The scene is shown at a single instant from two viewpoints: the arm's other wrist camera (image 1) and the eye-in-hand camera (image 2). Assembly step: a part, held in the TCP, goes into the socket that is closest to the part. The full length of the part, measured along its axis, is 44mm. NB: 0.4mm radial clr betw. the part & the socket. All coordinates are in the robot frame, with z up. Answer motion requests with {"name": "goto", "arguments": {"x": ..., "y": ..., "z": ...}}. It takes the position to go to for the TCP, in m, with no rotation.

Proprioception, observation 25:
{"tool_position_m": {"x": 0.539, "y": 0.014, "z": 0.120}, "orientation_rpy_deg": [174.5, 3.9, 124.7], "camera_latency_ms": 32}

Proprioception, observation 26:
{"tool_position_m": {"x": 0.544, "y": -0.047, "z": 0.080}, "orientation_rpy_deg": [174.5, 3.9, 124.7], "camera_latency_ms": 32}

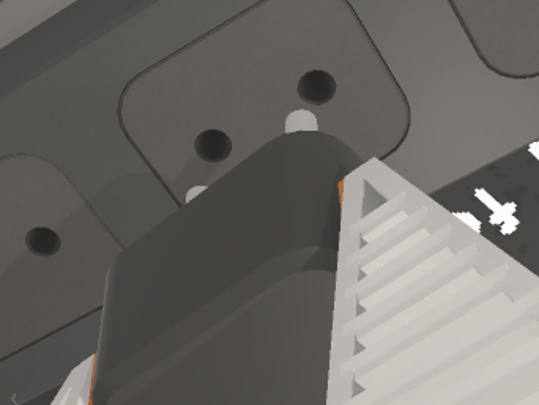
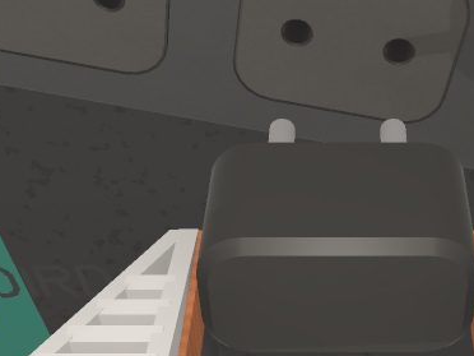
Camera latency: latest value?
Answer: 32 ms
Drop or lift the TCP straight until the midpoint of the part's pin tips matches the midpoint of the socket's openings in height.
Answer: {"name": "goto", "arguments": {"x": 0.544, "y": -0.047, "z": 0.060}}
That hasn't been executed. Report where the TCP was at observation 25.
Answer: {"x": 0.539, "y": 0.014, "z": 0.120}
